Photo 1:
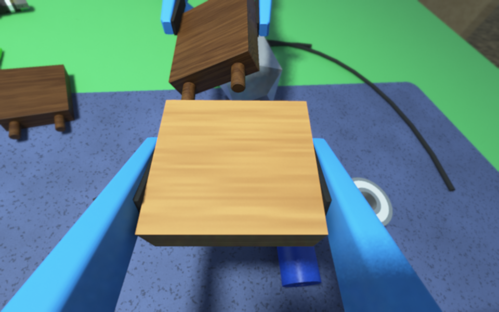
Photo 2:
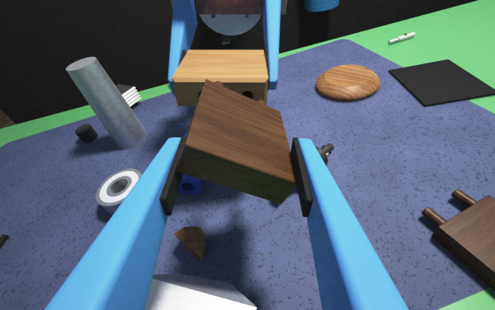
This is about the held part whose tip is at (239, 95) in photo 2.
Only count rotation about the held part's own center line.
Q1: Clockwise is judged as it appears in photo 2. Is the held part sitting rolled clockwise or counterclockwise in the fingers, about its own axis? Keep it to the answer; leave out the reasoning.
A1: clockwise
